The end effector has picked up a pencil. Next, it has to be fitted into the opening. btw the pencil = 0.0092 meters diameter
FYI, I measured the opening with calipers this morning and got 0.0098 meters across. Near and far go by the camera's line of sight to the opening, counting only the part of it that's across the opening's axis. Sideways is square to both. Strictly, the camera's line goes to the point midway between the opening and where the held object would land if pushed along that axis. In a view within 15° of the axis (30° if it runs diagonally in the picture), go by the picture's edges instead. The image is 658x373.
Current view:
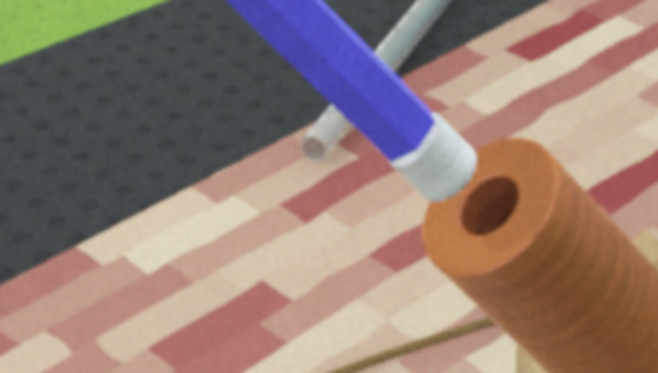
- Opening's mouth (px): [487, 203]
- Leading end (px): [454, 179]
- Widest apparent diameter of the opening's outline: 69 px
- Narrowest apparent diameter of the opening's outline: 46 px
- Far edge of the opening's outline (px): [471, 187]
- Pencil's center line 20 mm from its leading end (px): [359, 84]
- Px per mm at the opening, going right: 7.1
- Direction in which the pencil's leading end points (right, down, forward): [0.63, 0.69, 0.36]
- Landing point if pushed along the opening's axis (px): [497, 222]

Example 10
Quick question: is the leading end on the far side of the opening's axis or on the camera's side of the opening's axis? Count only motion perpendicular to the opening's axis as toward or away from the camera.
Camera's side

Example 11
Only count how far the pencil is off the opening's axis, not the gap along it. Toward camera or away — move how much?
4 mm away from the camera.

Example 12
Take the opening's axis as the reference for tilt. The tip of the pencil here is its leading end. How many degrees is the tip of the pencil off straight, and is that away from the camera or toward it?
11°, toward the camera

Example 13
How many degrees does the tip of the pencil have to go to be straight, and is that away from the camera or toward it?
11°, away from the camera
